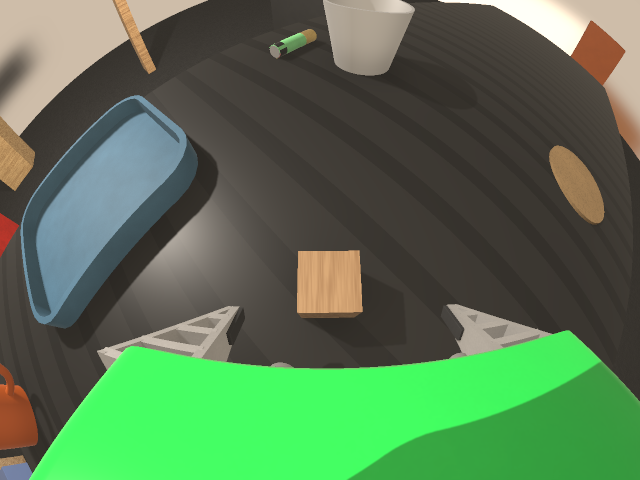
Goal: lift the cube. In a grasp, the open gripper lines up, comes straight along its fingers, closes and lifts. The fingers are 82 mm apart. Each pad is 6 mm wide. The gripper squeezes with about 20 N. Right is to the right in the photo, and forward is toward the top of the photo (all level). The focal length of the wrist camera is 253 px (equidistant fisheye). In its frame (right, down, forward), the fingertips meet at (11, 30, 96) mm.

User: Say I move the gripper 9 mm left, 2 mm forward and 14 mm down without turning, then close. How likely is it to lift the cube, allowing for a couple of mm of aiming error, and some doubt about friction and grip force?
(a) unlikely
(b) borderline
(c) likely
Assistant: b
